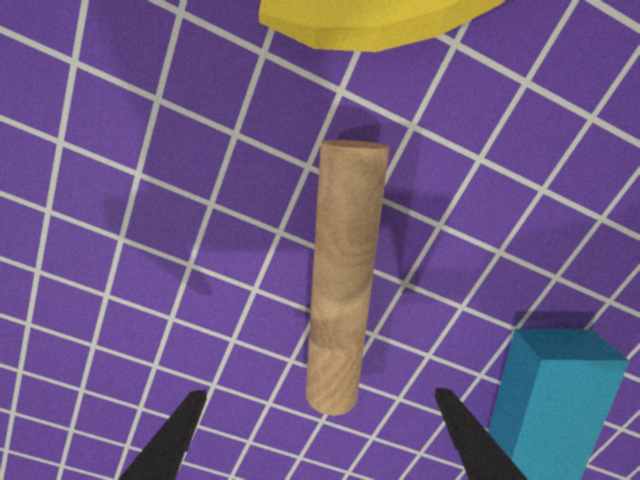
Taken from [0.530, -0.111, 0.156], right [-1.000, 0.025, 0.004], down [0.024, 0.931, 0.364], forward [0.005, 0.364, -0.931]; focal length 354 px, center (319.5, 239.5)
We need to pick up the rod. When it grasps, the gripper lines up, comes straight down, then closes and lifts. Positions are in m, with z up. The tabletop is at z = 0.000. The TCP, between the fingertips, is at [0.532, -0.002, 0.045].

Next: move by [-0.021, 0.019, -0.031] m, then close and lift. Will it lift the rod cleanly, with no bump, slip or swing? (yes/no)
yes

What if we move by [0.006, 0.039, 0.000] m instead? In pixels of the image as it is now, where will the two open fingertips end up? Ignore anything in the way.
[205, 461] and [413, 459]

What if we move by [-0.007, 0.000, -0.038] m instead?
[242, 334] and [425, 333]

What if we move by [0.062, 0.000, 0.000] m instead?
[53, 397] and [281, 395]

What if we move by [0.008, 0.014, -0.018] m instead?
[205, 386] and [403, 385]

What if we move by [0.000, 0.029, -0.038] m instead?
[235, 381] and [408, 379]

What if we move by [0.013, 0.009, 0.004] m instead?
[174, 419] and [402, 417]
